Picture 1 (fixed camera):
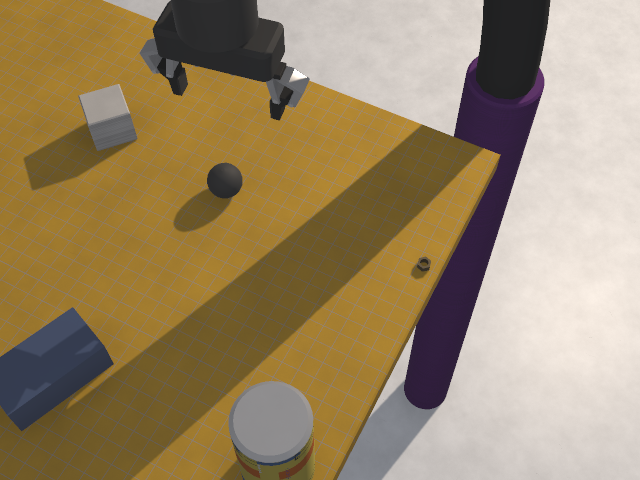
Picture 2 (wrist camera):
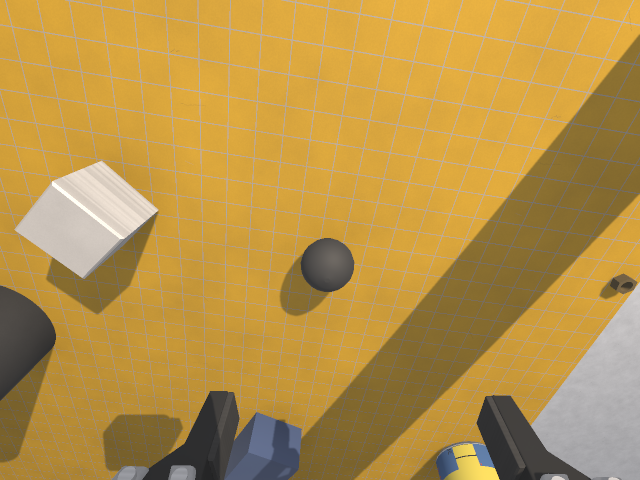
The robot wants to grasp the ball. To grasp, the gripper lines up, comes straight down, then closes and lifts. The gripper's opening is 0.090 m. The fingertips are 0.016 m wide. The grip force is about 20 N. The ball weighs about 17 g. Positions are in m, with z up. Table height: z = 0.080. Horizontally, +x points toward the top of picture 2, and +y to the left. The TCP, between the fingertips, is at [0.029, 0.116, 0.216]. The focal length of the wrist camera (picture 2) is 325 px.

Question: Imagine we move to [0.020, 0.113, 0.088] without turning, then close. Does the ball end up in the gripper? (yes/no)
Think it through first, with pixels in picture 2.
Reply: Open fingertips: [287, 253] and [411, 253]
Their height above the table: 0.008 m
Way in: clear.
The fingers overlap it by 0.029 m from their tips.
Width at the pads: 0.037 m
Once gripped, the pads press on it head-on.
Weight: about 17 g
Center of mass: [327, 264], 0.003 m horizontally from the middle of where it's gripped
The pads can hold that.
Answer: yes
